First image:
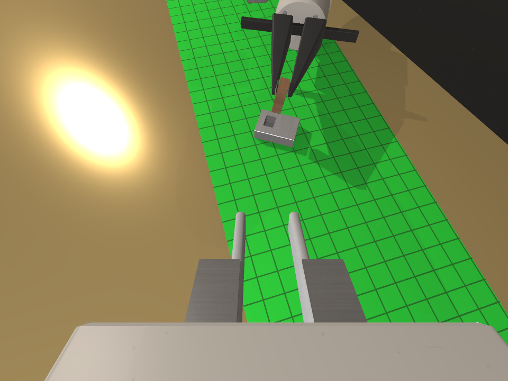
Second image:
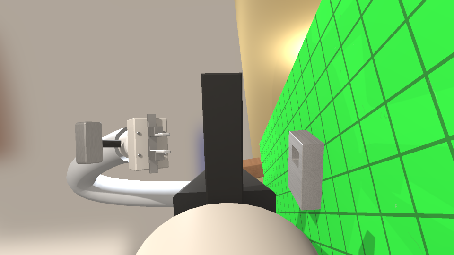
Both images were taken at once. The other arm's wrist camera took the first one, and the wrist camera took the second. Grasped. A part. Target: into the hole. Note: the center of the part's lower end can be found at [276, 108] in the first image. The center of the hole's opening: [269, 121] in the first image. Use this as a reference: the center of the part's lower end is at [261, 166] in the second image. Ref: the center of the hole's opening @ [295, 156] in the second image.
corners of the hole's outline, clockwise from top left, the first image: [266, 114], [276, 117], [272, 127], [262, 125]
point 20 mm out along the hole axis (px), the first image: [270, 109]
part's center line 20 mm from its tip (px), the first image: [280, 94]
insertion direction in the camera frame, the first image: [-0.01, 0.43, 0.90]
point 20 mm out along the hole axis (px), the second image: [266, 157]
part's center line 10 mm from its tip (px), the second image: [247, 169]
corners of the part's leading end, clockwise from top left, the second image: [259, 157], [261, 163], [264, 177], [261, 169]
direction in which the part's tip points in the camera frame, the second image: [0.98, -0.17, -0.02]
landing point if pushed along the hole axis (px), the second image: [295, 164]
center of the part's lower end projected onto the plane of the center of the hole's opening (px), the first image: [275, 122]
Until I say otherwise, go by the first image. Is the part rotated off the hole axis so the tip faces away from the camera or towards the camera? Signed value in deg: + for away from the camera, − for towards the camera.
+1
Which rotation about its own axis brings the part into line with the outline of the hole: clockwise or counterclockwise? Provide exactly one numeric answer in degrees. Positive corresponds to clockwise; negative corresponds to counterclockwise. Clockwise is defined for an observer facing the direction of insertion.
+3
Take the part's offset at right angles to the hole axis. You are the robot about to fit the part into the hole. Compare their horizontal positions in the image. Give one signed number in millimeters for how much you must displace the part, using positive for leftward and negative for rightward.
+6.3 mm
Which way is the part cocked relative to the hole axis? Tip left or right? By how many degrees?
7° left
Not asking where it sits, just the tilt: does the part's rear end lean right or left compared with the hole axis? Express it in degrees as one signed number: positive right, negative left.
+7
